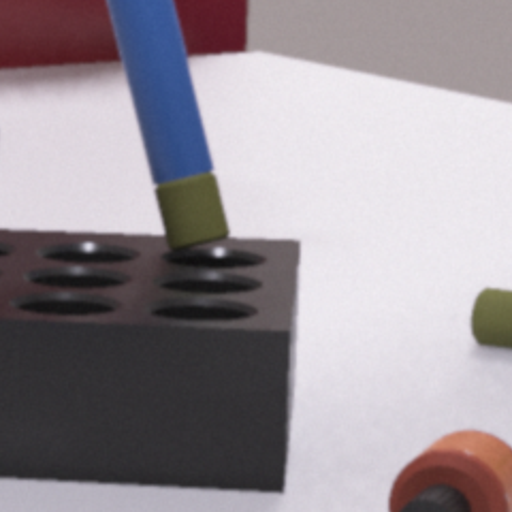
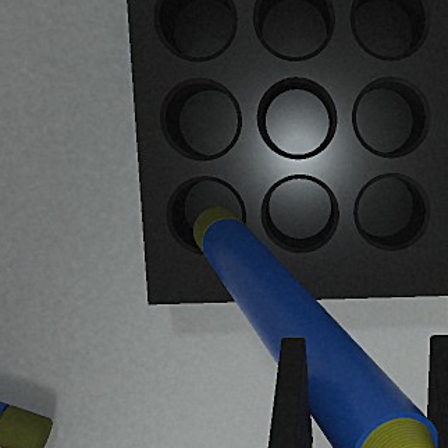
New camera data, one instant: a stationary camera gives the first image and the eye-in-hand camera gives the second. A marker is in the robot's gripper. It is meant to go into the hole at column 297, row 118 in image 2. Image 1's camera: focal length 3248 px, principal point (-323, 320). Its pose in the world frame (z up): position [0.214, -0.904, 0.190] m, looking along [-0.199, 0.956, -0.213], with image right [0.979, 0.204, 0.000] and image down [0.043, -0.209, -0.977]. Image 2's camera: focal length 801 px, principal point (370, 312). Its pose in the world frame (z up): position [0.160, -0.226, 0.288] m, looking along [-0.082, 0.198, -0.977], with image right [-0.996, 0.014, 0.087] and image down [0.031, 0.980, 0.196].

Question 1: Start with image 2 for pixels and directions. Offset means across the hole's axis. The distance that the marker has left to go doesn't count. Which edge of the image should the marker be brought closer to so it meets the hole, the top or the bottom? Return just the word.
top

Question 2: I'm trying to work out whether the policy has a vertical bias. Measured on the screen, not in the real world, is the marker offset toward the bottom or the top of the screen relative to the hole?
Bottom

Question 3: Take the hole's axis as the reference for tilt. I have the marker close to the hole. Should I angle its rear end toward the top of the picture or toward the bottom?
Top

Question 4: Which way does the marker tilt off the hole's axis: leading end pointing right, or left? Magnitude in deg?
Left, 16°
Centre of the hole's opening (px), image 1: (77, 277)
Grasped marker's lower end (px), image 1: (200, 245)
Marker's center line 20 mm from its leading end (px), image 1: (178, 155)
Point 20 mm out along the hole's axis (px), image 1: (80, 183)
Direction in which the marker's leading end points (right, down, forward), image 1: [0.24, 0.97, -0.01]
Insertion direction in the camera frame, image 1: [0.00, 0.98, 0.21]
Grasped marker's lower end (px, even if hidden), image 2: (216, 229)
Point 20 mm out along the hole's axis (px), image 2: (297, 115)
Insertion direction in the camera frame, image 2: [-0.09, -0.20, 0.98]
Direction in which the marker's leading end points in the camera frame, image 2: [-0.36, -0.33, 0.87]
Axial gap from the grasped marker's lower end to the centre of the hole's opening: 2.0 mm
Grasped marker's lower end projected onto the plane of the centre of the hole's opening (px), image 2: (217, 229)
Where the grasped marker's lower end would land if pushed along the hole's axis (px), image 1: (200, 254)
